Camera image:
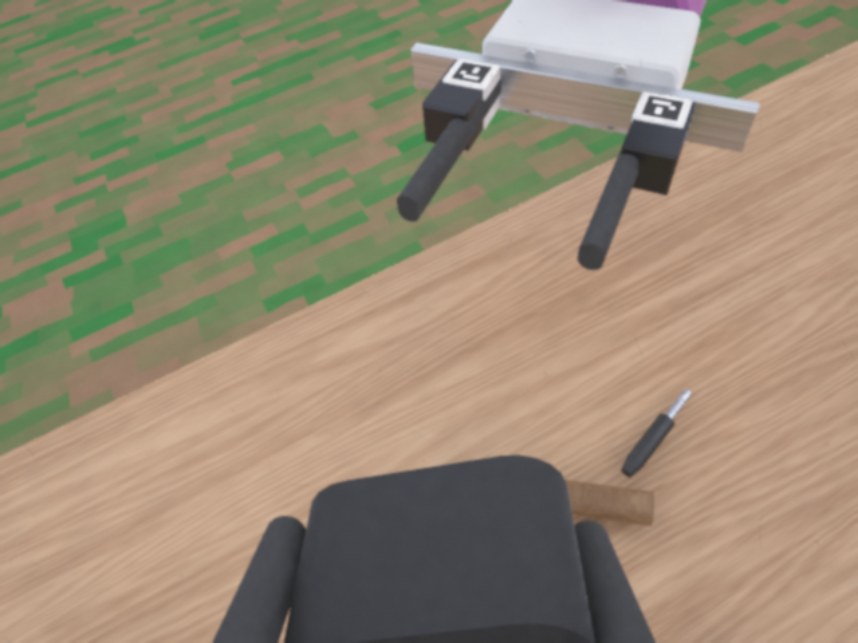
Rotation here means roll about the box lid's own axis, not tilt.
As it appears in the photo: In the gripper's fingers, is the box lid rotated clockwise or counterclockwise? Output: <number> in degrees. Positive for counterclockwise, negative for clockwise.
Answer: 15

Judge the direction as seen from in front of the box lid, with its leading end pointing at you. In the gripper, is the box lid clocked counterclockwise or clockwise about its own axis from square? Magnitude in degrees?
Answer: clockwise, 15°

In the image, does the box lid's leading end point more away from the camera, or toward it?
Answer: away
